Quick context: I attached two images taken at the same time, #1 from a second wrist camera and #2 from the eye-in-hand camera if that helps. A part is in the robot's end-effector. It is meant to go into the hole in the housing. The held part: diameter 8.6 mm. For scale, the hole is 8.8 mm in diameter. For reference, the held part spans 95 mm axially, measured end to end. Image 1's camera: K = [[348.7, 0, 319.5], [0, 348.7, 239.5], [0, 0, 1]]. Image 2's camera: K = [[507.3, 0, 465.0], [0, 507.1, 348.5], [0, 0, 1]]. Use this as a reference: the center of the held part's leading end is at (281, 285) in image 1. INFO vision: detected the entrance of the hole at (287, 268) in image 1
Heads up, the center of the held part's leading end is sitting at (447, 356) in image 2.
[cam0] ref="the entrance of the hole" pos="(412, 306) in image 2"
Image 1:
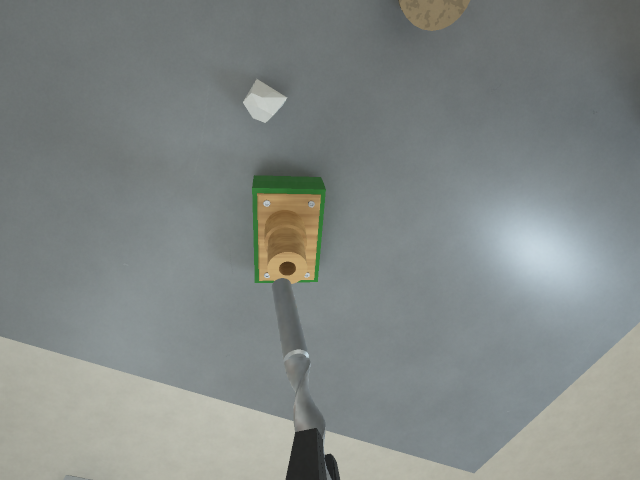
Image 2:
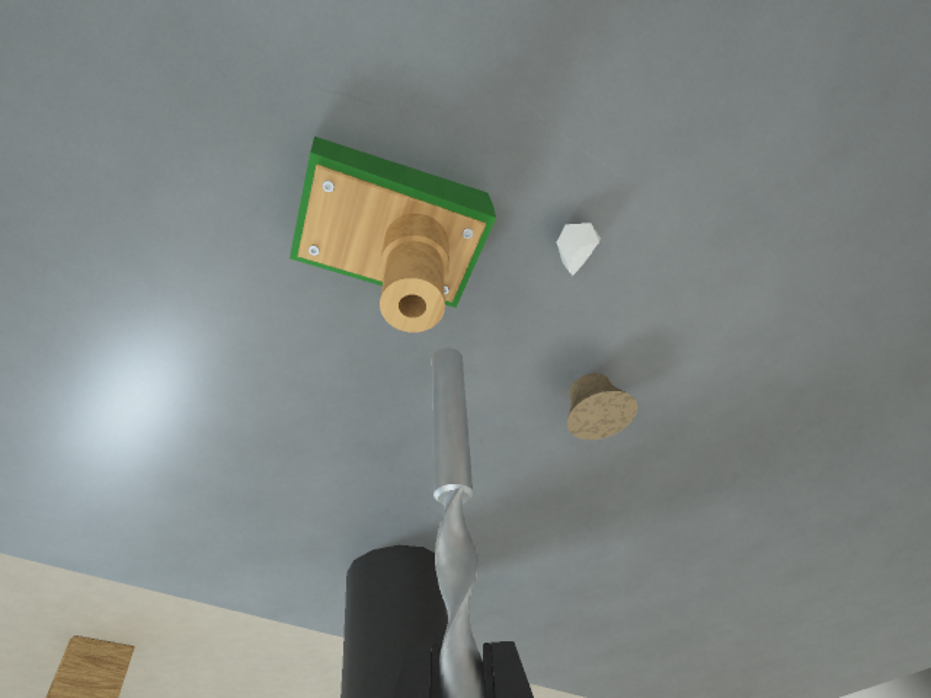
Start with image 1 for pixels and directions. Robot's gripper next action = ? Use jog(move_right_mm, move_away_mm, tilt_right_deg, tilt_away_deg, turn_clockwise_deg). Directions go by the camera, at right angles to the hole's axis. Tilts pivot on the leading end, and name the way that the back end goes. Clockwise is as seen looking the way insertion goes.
jog(3.2, 9.9, -6, 3, 0)
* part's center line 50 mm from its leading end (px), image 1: (300, 378)
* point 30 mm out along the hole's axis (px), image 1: (290, 308)
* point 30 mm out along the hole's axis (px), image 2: (408, 368)
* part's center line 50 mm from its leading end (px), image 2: (455, 529)
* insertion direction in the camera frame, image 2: [-0.05, -0.62, 0.78]
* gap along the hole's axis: 25.6 mm
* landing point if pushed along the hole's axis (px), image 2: (445, 305)
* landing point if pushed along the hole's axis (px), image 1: (280, 252)
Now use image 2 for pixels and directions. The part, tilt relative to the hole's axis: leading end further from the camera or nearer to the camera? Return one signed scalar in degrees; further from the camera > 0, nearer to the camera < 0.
-6
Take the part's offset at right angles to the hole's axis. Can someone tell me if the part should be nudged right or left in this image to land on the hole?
It should be nudged left.
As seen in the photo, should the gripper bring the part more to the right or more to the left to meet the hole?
It should bring it more to the left.
